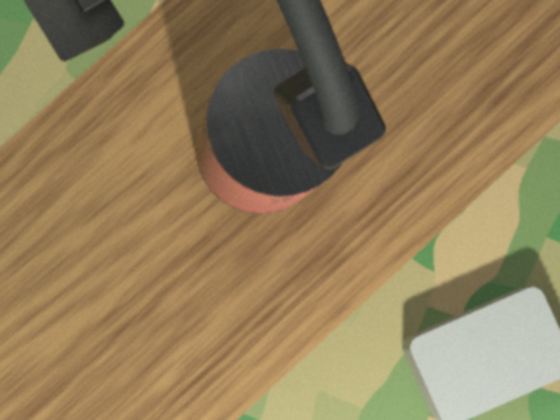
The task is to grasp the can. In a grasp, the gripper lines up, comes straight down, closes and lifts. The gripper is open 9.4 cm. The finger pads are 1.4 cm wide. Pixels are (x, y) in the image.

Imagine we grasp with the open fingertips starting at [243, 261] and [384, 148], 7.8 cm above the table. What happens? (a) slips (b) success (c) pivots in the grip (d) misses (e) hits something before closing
a
